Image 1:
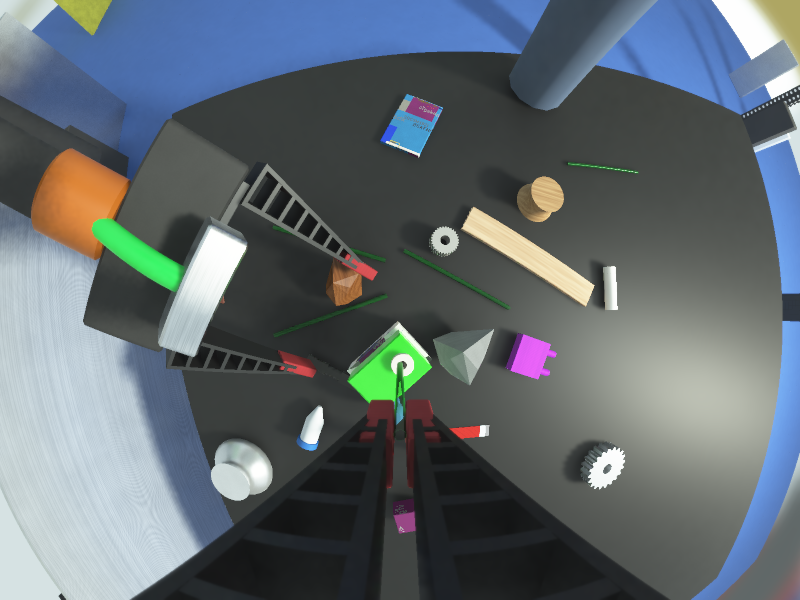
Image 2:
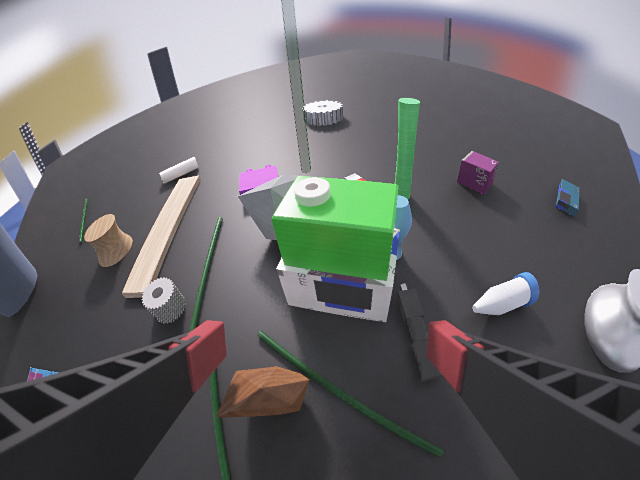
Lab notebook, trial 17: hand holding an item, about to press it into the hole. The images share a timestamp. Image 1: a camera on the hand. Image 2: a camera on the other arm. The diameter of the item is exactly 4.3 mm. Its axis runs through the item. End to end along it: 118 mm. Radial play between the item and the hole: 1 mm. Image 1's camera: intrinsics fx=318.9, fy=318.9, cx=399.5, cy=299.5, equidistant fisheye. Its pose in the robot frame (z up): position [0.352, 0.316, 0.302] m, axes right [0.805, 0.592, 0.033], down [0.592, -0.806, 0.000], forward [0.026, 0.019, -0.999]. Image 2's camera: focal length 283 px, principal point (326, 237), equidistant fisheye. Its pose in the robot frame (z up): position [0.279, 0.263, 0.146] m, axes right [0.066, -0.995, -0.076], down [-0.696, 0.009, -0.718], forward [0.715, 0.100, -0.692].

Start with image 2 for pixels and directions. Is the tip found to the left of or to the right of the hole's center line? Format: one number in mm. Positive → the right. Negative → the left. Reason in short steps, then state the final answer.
Tip at (306, 170), hole at (311, 186)
Gap along the axis ≈ 10.8 mm
Pushed straight in, it lands at (309, 190)
Its miss has a component of 3.0 px to the left
Scale that way ≈ 2.17 px/mm
Offset = 3.0 / 2.17 = 1.4 mm
So: -1.4

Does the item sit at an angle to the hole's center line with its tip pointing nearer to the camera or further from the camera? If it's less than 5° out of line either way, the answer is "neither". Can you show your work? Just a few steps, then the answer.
If it were straight, the item would be seen about 60° from end-on
It's seen about 58° from end-on
Its back end leans 60 - 58 = 2° nearer to the camera, so its tip points further from the camera
So: neither

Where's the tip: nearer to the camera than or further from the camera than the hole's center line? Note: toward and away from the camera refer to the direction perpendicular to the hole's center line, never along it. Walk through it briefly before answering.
Tip at (306, 170), hole at (311, 186)
Gap along the axis ≈ 10.8 mm
Pushed straight in, it lands at (309, 190)
Its miss has a component of 3.8 px nearer to the camera
Scale that way ≈ 1.2 px/mm
Offset = 3.8 / 1.2 = 3.2 mm
So: Nearer

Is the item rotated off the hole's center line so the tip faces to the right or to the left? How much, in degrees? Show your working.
Tip at (306, 170)
50 mm back along its center line: (293, 55)
If it were straight, that would be at (291, 55)
The difference has a component of 2.0 px to the right
At about 2.83 px/mm, that's 2.0 / 2.83 = 0.7 mm
Its back end leans asin(0.7 / 50) = 1° that way, so its tip points to the left
So: Left, 1°
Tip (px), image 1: (400, 364)
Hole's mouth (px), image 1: (402, 365)
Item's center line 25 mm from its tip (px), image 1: (400, 372)
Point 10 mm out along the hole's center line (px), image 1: (403, 368)
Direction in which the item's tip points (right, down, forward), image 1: [0.00, 0.00, 1.00]
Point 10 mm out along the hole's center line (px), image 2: (309, 168)
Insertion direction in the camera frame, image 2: [0.08, 0.72, 0.69]
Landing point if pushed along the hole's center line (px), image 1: (399, 361)

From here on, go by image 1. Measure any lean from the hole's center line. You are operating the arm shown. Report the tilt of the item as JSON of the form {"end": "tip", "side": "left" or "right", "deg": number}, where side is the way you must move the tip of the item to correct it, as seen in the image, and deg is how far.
{"end": "tip", "side": "left", "deg": 2}

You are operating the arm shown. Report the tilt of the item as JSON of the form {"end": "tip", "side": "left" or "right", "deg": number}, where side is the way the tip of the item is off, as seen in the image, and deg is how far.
{"end": "tip", "side": "right", "deg": 2}
